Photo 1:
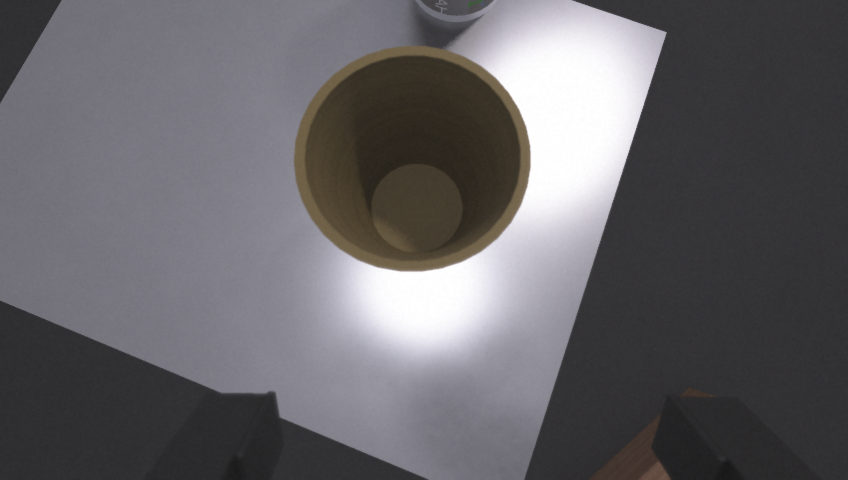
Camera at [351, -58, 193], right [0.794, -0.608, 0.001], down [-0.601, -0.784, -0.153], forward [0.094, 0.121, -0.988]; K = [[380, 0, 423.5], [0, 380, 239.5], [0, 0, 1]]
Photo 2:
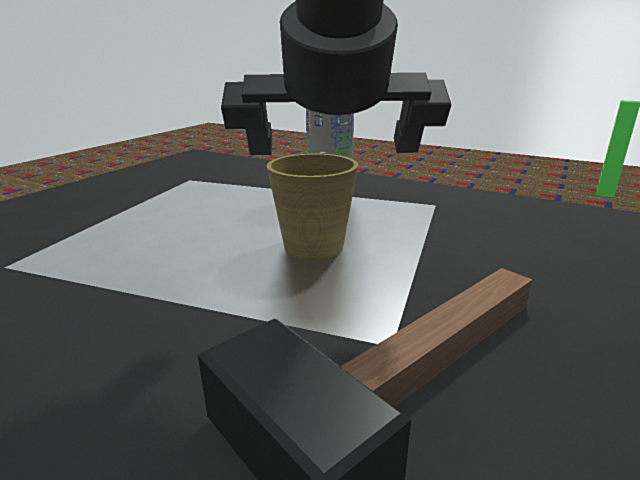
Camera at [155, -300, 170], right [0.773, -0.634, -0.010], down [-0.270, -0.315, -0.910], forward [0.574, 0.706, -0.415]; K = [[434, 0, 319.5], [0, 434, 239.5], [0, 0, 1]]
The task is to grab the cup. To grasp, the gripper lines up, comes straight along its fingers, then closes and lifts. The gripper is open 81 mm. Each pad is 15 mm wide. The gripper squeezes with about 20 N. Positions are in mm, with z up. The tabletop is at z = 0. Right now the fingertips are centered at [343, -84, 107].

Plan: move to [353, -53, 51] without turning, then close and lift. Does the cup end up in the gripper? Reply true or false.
false

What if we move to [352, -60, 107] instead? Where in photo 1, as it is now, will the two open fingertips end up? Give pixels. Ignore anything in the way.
[254, 300] and [615, 303]

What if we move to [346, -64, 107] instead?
[237, 332] and [602, 335]

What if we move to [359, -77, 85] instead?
[341, 335] and [633, 337]

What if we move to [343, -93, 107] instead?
[302, 450] and [684, 453]
